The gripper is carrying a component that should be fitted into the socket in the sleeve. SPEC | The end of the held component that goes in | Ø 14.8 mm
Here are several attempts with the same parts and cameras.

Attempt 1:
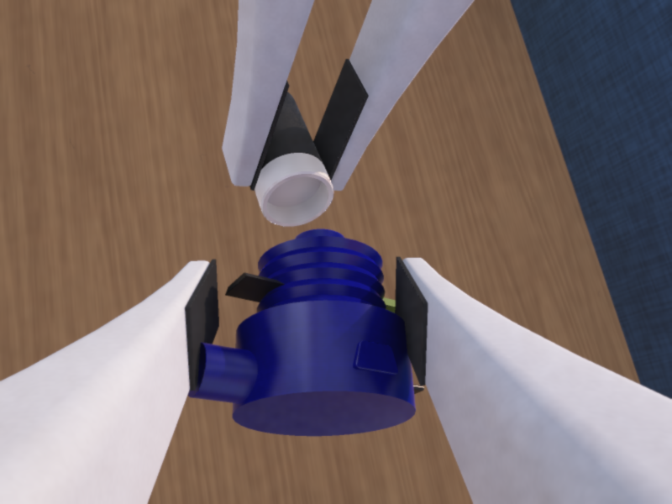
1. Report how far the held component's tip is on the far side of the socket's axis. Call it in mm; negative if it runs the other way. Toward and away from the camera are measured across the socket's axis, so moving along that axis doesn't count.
-5.3
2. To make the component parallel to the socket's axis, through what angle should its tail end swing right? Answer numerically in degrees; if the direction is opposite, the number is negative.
+17.4
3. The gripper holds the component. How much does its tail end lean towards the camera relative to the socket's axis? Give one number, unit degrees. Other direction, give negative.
-8.1
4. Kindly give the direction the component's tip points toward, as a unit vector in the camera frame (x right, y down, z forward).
[-0.03, -0.88, 0.48]

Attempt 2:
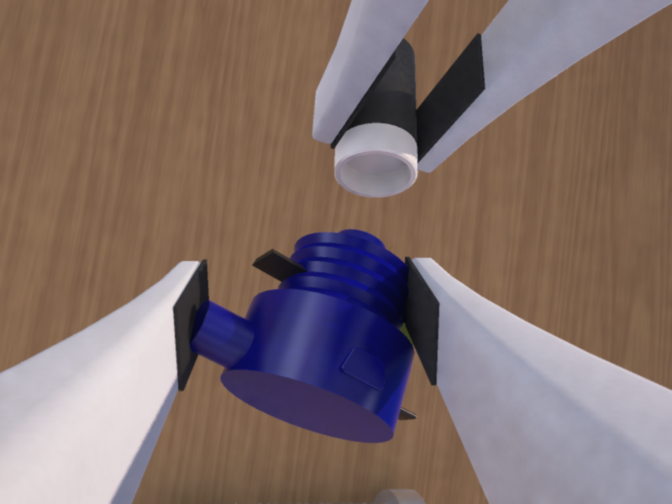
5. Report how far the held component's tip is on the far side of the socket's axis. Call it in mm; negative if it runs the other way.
+5.4
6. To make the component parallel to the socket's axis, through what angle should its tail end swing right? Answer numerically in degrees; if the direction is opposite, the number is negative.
+14.7
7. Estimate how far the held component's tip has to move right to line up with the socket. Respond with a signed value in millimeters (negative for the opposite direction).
+2.8
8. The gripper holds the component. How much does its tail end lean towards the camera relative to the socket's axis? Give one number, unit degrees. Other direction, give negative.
+0.8
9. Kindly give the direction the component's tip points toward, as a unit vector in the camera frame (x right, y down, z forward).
[0.30, -0.83, 0.46]

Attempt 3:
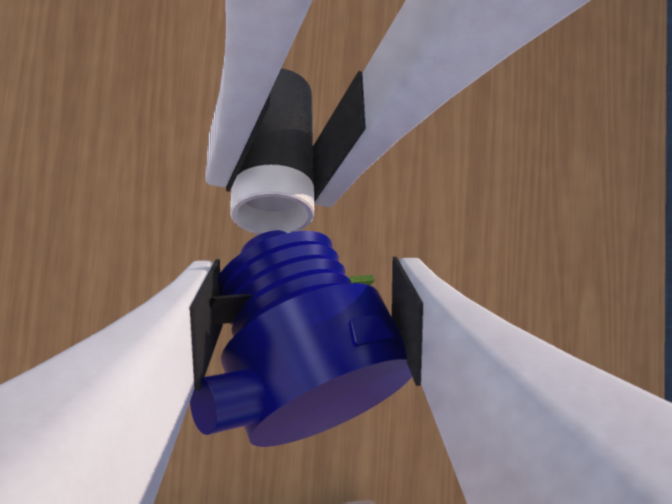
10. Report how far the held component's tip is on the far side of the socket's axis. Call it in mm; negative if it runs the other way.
+1.9
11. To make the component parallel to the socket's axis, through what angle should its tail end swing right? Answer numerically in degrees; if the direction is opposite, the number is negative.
-21.6
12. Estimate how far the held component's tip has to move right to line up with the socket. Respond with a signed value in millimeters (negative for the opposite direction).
+1.4
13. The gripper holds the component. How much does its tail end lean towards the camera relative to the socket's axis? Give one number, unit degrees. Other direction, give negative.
+2.7
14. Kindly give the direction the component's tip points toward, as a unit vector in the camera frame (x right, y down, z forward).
[-0.40, -0.80, 0.45]

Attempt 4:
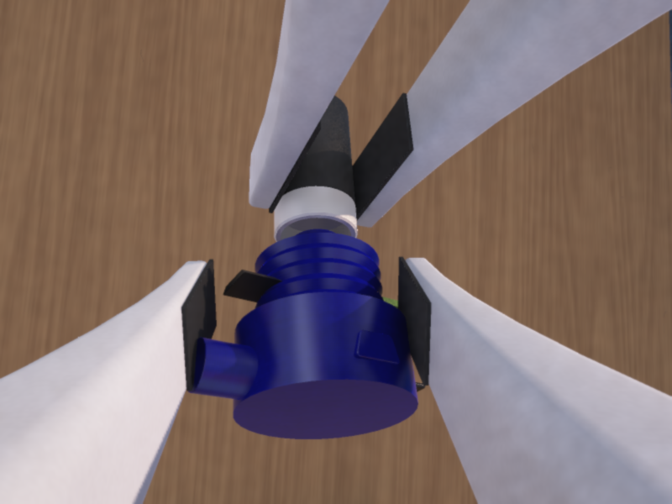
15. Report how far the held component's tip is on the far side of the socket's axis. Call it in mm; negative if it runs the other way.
0.0
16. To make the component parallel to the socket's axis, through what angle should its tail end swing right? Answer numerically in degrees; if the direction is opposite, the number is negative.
-1.0
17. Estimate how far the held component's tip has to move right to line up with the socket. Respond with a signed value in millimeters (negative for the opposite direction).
+0.1
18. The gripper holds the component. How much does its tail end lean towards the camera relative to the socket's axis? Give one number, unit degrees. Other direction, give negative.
+2.1
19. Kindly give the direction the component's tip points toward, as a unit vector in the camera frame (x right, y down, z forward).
[-0.06, -0.84, 0.53]
